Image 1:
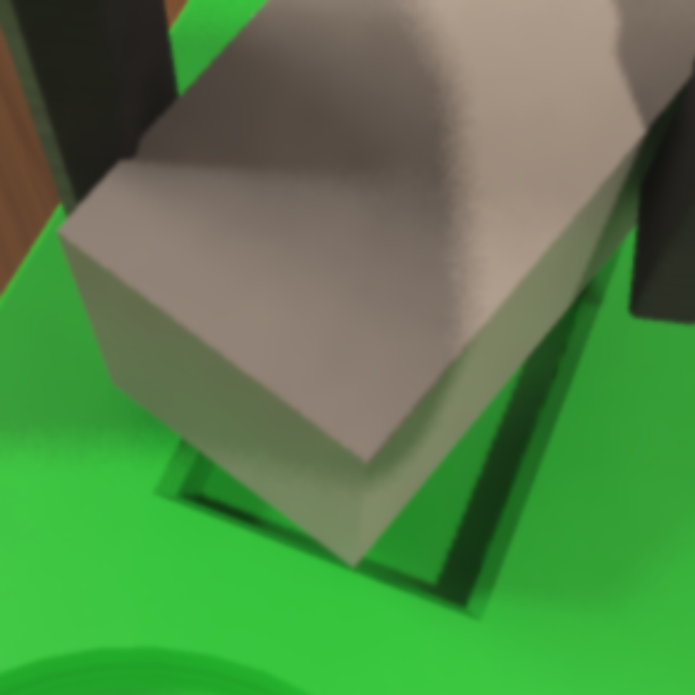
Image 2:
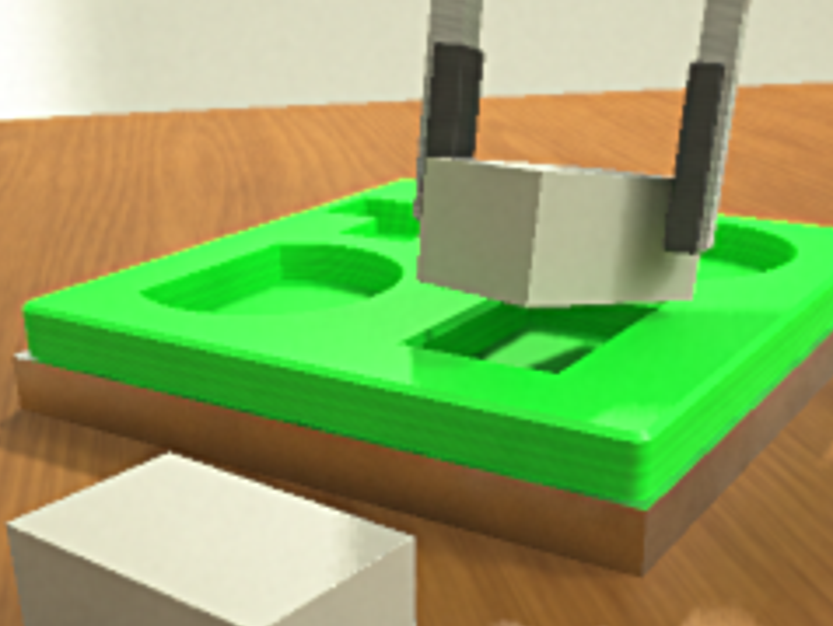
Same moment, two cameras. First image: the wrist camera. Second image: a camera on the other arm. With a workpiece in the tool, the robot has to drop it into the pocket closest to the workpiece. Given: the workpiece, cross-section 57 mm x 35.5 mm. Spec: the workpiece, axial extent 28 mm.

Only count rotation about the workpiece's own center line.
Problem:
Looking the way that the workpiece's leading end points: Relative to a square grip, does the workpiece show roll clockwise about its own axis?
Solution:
yes

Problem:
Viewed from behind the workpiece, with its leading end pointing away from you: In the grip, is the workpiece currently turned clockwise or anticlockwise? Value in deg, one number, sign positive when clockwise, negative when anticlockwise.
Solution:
30.7

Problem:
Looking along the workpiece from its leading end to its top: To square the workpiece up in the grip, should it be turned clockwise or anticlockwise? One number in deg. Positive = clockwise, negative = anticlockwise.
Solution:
30.7

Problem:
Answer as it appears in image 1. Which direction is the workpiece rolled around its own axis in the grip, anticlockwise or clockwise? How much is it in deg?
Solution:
30.7° clockwise
